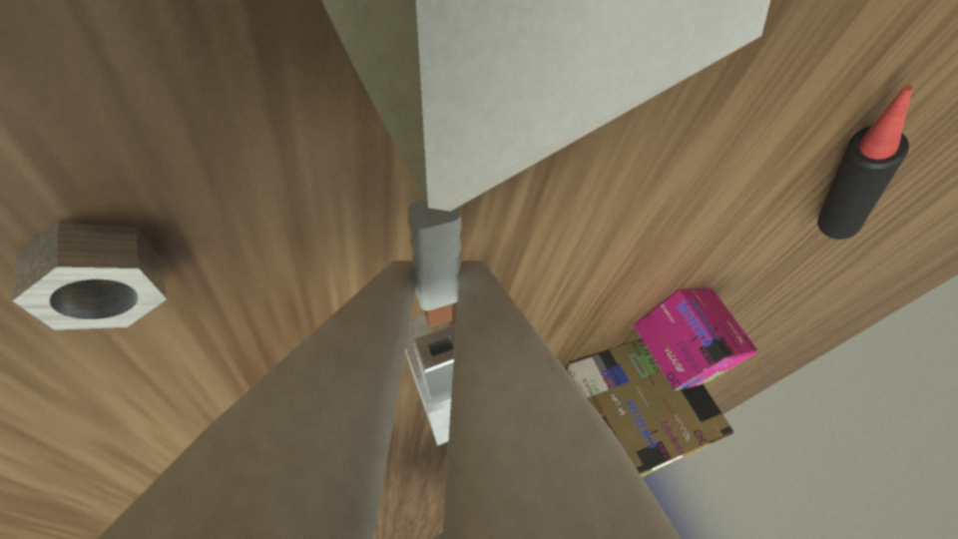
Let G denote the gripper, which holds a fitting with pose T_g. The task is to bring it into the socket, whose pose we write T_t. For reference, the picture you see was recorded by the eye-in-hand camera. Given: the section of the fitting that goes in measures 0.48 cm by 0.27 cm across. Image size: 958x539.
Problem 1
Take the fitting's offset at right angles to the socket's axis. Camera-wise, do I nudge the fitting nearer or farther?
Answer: nearer
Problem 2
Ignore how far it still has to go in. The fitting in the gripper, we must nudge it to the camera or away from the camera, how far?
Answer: To the camera, 1.3 mm.
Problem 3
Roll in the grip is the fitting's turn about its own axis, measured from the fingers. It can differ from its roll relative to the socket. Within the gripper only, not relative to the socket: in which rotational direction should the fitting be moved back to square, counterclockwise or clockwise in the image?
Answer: Clockwise
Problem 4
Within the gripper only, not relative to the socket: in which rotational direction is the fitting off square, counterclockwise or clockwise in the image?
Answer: Counterclockwise
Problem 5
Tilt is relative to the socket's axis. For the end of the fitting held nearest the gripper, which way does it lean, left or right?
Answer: right
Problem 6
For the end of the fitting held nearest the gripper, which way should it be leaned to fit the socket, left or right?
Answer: left
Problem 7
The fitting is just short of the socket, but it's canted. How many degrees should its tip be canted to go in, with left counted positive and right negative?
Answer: -2.4°
